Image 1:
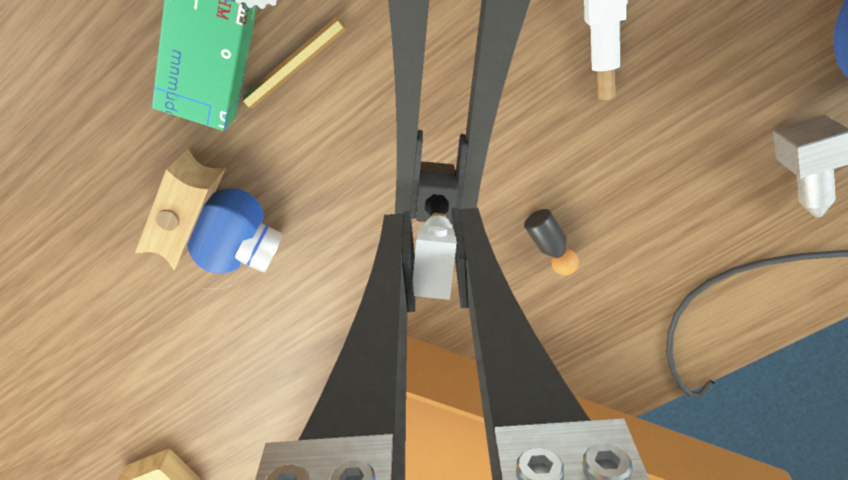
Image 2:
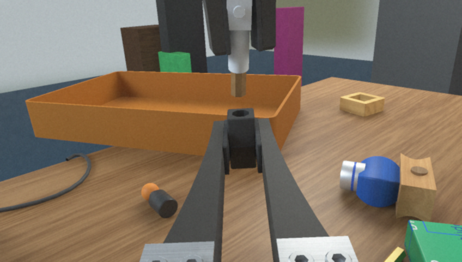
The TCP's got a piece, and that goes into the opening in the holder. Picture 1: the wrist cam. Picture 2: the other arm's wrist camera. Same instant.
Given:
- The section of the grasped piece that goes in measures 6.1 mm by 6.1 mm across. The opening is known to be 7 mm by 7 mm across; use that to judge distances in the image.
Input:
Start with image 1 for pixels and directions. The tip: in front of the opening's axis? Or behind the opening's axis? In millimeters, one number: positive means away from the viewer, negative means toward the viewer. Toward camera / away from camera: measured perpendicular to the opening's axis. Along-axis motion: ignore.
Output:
2

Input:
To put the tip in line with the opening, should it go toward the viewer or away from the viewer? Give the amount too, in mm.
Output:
Toward, 2 mm

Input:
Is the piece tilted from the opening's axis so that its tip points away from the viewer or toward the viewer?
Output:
Away

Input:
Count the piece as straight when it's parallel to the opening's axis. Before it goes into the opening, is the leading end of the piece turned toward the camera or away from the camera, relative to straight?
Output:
away

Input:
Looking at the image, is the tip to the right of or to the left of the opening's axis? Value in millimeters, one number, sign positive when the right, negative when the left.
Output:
0

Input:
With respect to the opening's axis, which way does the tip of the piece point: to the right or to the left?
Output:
Right
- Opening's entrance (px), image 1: x=436, y=205
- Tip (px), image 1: x=438, y=223
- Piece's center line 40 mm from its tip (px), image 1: x=433, y=268
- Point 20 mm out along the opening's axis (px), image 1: x=438, y=234
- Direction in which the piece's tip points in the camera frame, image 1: [0.05, -0.27, 0.96]
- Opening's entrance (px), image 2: x=240, y=113
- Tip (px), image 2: x=238, y=93
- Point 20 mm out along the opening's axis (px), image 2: x=237, y=66
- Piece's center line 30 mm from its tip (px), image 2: x=238, y=20
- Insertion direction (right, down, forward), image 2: [0.07, 0.90, 0.44]
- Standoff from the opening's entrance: 8 mm
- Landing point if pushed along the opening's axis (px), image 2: x=239, y=111
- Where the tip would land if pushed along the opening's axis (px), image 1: x=437, y=213

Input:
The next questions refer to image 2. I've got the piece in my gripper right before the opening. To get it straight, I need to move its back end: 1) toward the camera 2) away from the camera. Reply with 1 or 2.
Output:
2
